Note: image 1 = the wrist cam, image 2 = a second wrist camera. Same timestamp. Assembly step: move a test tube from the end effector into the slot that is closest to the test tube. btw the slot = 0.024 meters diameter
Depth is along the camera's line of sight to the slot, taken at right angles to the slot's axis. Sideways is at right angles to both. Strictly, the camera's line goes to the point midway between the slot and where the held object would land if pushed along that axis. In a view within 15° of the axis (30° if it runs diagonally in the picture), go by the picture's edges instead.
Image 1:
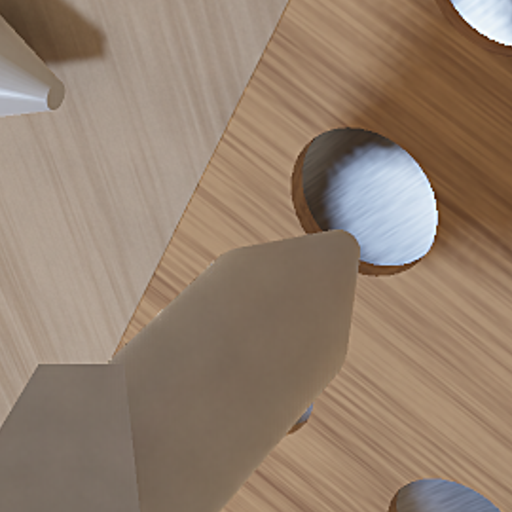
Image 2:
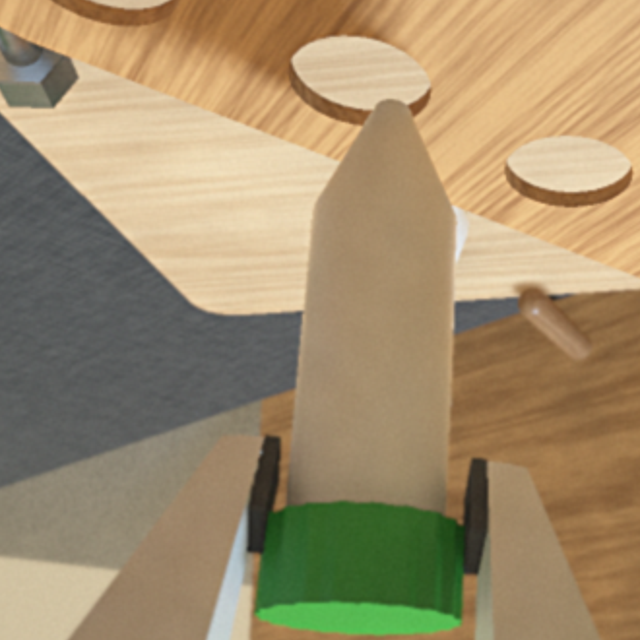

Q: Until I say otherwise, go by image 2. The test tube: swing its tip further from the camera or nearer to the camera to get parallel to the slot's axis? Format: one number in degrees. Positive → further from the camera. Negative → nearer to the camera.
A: 0
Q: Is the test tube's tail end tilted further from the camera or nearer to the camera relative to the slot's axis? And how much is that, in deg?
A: 0 degrees
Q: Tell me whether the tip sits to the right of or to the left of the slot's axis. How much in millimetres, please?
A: Right, 6 mm
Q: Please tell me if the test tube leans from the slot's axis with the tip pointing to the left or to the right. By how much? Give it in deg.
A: Left, 3 degrees
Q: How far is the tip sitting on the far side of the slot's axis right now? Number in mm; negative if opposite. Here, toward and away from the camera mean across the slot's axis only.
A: 1
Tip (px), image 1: [343, 246]
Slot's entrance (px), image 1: [362, 204]
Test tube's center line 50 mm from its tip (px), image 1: [157, 442]
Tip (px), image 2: [392, 109]
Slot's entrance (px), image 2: [360, 84]
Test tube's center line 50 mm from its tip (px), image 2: [374, 387]
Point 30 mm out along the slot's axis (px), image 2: [338, 241]
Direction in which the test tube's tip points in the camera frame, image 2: [0.02, -0.94, 0.35]
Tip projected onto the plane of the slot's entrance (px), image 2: [394, 92]
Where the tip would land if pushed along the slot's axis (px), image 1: [353, 236]
